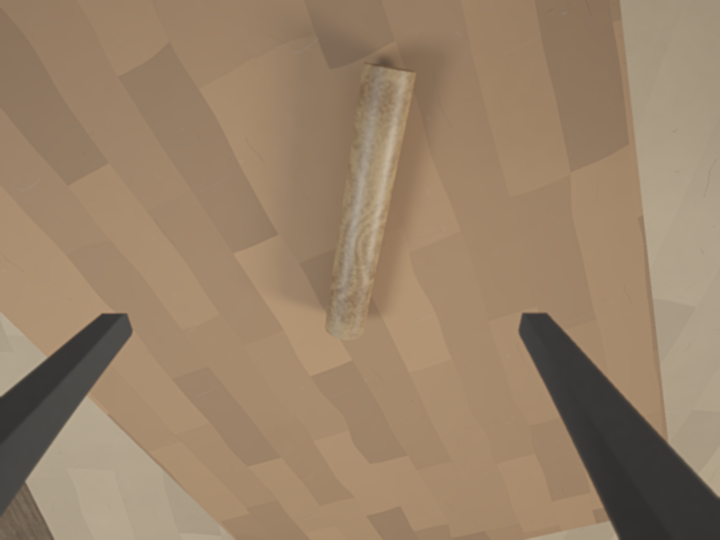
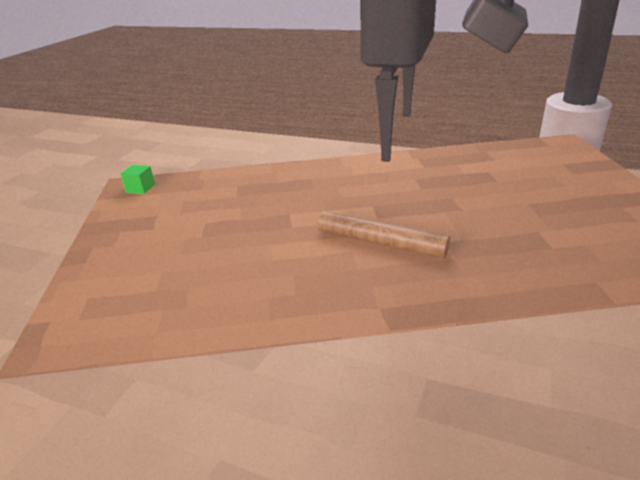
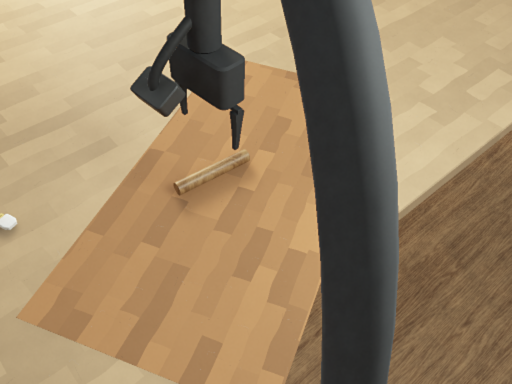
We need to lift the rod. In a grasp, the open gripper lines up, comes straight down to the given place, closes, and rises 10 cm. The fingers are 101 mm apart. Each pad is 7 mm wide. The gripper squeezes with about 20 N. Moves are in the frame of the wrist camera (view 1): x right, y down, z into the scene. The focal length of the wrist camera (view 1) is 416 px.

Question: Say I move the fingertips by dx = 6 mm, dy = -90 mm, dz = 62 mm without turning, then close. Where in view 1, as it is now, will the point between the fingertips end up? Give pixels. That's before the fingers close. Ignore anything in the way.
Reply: (352, 81)

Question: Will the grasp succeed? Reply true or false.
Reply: true
